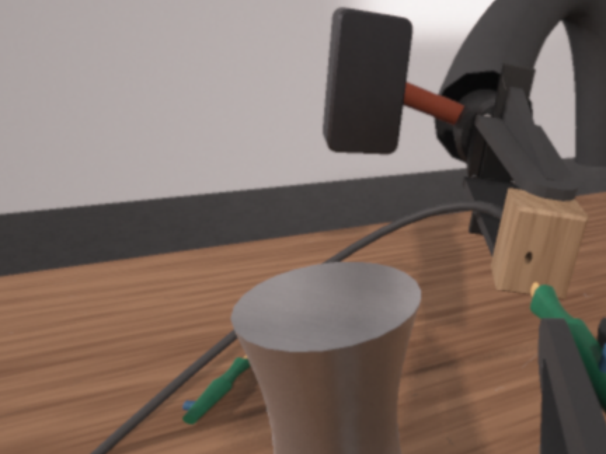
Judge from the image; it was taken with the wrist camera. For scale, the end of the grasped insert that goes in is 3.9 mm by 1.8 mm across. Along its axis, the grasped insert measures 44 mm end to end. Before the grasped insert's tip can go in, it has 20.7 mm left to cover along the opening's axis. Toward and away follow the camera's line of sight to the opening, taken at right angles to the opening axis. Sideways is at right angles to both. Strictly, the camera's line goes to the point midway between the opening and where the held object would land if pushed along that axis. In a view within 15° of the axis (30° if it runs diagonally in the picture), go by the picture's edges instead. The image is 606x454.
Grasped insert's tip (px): (534, 288)
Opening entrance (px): (528, 258)
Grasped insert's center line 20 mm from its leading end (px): (566, 333)
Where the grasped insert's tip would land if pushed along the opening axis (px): (520, 250)
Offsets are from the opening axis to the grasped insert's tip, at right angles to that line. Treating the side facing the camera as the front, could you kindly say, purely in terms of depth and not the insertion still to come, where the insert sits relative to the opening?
In front of it
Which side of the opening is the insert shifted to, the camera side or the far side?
The camera side, 3.3 mm.
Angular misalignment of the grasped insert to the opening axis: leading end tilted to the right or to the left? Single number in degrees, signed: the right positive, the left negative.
-9.5
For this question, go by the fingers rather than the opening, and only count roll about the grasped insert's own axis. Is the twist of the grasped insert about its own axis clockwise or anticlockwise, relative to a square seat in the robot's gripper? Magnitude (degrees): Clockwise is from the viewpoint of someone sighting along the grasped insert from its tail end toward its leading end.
Hard to tell from this view: somewhere between 23.0° clockwise and 6.0° anticlockwise. I'd look again from closer, or from another side.
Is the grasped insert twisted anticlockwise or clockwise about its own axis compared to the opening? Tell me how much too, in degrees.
Hard to tell from this view: probably between 29.0° clockwise and 0.0°. A closer look or another angle would help.
